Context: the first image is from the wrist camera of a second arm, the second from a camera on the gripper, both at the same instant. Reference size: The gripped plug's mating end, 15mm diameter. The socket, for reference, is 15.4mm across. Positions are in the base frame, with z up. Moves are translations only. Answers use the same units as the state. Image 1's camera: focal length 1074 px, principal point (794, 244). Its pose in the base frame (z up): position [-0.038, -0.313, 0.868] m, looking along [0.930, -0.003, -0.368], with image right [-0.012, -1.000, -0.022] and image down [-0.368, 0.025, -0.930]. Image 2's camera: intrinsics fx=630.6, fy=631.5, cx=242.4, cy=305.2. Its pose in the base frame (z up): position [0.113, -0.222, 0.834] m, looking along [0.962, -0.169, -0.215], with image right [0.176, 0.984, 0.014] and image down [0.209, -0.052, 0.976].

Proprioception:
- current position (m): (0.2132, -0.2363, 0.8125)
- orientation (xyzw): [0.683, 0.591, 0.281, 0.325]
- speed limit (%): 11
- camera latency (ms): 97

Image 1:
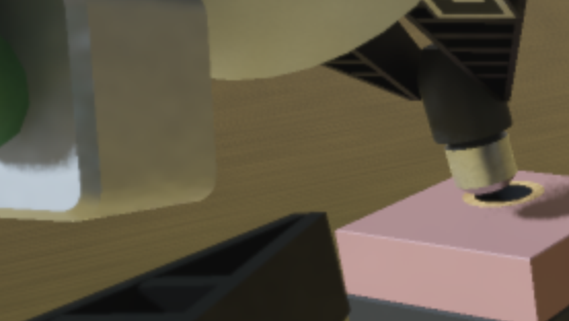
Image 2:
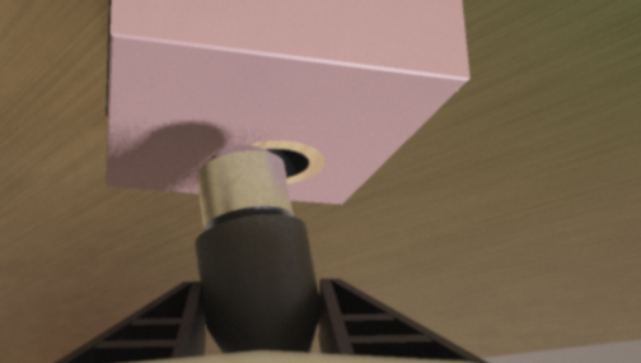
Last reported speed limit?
11%
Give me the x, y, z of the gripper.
(0.2132, -0.2363, 0.8125)
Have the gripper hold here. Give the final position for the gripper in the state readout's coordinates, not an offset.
(0.2132, -0.2363, 0.8125)
